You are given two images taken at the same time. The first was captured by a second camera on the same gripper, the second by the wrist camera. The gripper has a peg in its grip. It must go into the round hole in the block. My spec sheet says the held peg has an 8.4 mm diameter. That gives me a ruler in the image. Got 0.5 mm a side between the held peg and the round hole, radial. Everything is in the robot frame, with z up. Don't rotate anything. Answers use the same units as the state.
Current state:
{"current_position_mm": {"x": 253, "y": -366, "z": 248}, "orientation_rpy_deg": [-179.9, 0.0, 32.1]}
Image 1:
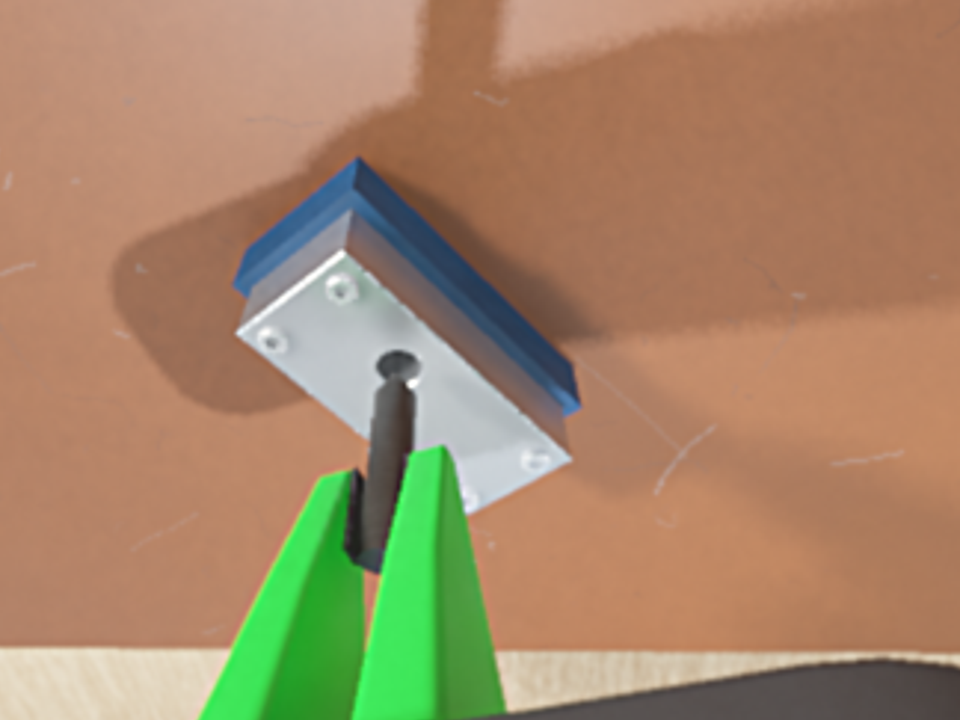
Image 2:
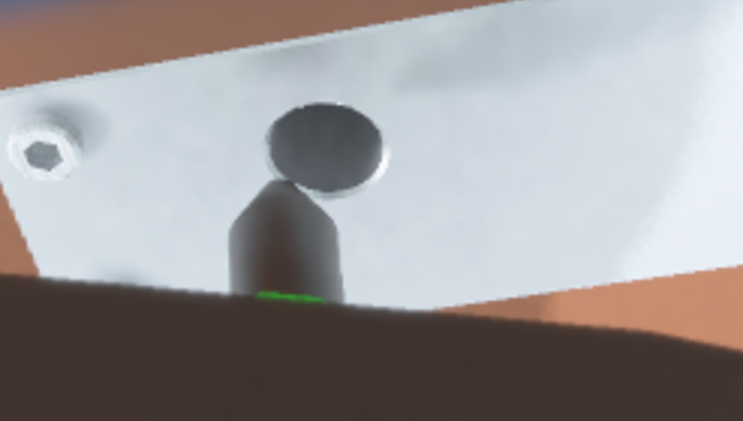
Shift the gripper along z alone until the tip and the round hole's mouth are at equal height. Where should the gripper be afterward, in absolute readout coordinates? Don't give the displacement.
{"x": 253, "y": -366, "z": 241}
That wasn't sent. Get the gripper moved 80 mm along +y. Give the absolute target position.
{"x": 253, "y": -286, "z": 248}
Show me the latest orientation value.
[-179.9, 0.0, 32.1]
